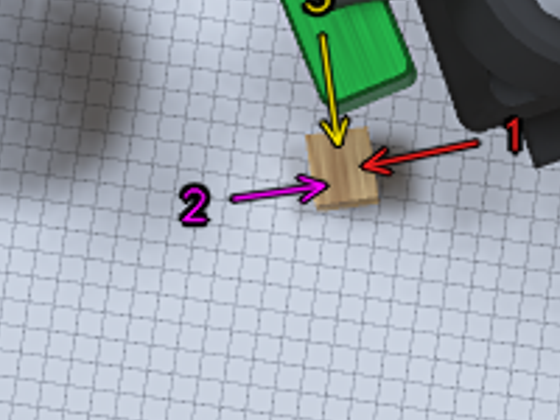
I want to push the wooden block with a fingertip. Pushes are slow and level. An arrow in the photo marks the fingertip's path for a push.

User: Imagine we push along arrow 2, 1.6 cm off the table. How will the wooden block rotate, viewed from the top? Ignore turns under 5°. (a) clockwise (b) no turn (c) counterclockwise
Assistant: c
